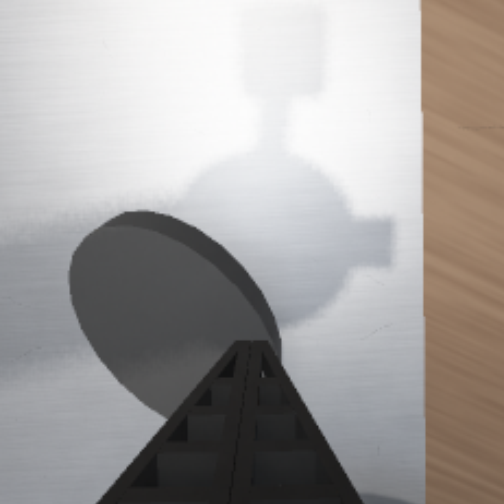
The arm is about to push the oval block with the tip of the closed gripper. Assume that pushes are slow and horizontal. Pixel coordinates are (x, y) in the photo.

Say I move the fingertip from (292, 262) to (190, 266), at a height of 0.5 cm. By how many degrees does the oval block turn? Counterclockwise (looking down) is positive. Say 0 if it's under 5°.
28

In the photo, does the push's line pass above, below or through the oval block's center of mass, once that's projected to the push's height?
Above it

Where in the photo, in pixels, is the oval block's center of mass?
(184, 322)
